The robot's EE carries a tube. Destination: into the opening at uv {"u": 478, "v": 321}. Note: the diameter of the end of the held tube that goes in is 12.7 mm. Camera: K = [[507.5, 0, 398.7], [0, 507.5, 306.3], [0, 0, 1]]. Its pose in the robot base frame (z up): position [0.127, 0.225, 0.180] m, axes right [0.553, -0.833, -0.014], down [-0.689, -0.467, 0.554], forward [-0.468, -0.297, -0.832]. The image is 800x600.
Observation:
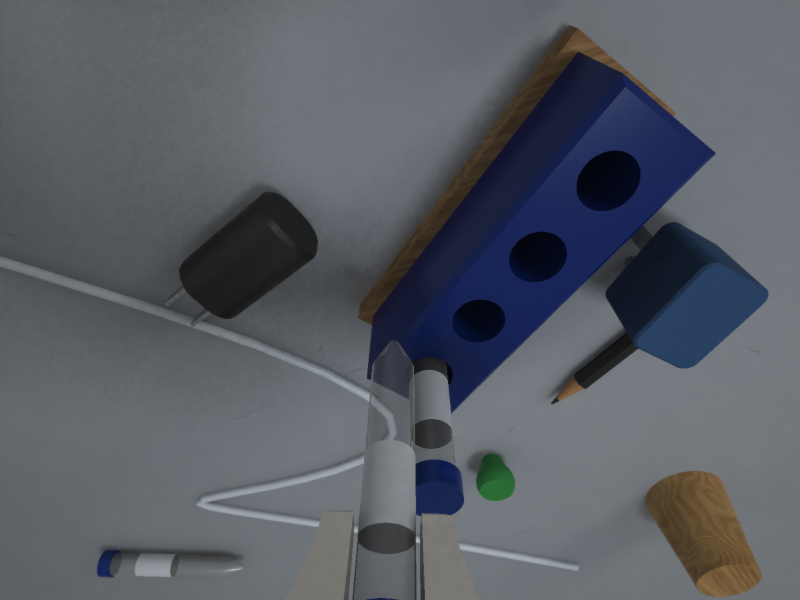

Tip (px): (394, 344)
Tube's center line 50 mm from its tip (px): (388, 480)
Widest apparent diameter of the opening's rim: 53 px
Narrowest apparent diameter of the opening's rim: 42 px
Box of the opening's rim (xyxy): [452, 299, 505, 342]
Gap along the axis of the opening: 0.0018 m
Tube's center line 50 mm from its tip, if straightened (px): (389, 473)
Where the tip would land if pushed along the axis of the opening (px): (394, 340)
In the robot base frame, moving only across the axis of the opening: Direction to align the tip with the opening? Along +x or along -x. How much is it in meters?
+x, 0.0212 m
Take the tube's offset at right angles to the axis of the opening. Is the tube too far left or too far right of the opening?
left
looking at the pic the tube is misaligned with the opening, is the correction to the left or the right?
to the right
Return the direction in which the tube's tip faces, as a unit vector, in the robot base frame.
[0.04, 0.02, -1.00]
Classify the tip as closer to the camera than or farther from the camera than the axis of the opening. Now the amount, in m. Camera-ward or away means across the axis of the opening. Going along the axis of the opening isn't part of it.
Farther, 0.0051 m
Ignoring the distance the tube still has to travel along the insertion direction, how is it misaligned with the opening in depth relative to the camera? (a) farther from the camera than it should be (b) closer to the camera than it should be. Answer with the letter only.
a
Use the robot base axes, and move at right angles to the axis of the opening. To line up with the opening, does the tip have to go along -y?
Yes
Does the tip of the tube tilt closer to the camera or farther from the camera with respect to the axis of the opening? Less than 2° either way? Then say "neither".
Closer
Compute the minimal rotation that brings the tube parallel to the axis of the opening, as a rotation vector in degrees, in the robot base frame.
[-1, 2, 0]
